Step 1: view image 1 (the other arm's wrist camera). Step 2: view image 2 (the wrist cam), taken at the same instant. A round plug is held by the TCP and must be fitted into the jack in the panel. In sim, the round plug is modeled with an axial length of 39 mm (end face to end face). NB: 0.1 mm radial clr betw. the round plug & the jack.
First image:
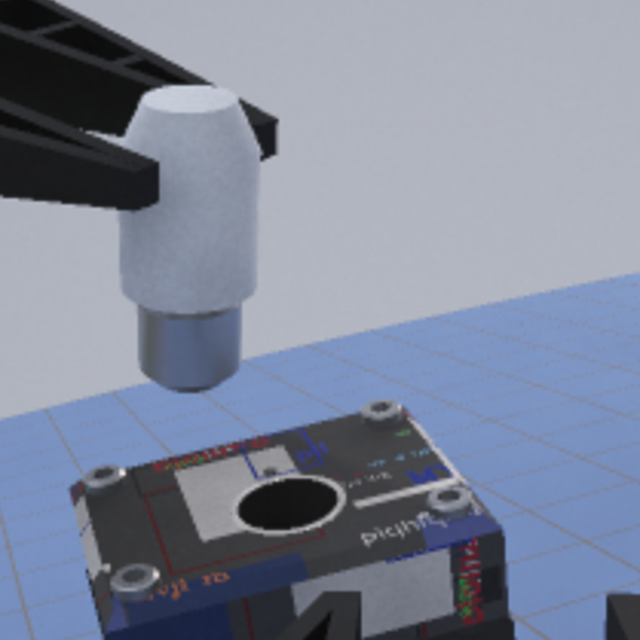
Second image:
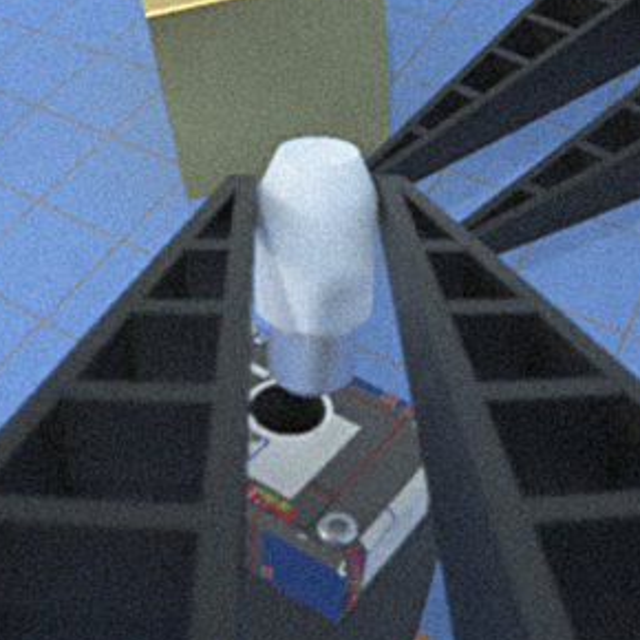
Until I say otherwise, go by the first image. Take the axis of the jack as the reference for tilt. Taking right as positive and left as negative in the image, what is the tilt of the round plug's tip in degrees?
-8°

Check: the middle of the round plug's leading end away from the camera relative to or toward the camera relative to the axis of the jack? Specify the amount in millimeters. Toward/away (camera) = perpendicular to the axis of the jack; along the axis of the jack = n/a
away, 6.5 mm

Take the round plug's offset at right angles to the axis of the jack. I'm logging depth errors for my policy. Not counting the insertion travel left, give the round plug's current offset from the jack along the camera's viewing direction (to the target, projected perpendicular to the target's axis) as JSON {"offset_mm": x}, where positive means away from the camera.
{"offset_mm": 6.5}

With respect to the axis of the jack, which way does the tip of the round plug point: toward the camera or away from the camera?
away

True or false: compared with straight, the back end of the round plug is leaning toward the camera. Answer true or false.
true
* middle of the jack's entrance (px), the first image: [287, 503]
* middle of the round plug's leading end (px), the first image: [190, 375]
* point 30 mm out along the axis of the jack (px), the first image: [257, 304]
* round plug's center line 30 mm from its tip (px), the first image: [189, 169]
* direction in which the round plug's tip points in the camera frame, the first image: [-0.08, 0.81, 0.58]
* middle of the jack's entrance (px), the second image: [288, 408]
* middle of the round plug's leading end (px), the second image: [311, 379]
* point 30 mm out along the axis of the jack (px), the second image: [297, 280]
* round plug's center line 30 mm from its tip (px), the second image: [316, 210]
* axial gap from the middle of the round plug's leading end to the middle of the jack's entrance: 18.8 mm
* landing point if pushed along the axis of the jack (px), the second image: [304, 456]
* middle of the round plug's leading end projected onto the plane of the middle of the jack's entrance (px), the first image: [211, 494]
